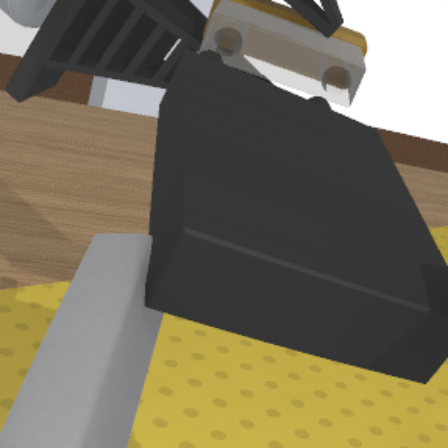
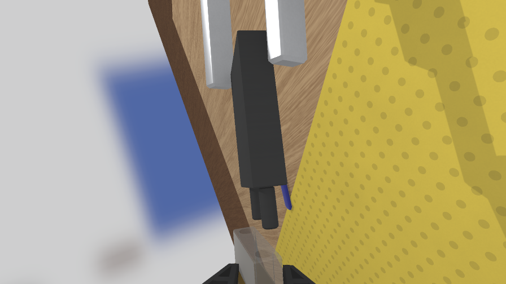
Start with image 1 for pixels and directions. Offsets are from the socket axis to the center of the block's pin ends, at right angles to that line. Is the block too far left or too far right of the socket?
left
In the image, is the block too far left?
Yes
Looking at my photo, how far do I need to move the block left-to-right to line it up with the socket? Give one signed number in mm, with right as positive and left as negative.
+3 mm
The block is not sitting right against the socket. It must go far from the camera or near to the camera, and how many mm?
Near to the camera, by 3 mm.
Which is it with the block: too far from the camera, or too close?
Too far from the camera, 3 mm.
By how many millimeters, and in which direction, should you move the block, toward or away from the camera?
3 mm toward the camera
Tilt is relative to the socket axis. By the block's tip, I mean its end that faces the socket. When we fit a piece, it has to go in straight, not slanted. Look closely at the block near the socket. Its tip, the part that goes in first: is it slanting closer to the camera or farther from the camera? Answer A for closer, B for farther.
A
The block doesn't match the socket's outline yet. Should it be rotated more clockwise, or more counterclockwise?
It should be rotated more counterclockwise.
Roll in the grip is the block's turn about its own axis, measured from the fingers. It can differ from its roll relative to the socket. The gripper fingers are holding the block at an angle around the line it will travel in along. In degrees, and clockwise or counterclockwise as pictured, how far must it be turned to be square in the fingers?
28 degrees, counterclockwise
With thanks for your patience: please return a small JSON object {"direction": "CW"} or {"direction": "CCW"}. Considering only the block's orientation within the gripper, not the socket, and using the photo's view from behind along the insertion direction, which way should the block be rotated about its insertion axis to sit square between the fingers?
{"direction": "CCW"}
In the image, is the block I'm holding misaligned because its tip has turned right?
No
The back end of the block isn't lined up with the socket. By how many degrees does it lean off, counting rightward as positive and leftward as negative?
+10°
